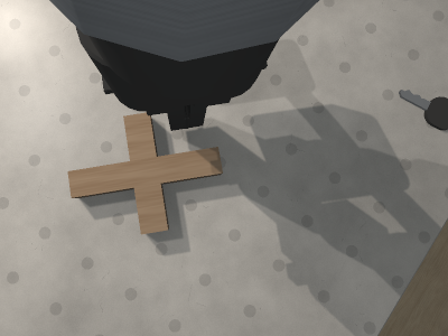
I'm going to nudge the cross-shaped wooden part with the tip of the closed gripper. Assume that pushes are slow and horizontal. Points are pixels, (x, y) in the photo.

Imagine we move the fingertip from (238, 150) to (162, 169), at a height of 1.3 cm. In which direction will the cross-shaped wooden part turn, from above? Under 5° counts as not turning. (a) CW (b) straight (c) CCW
b
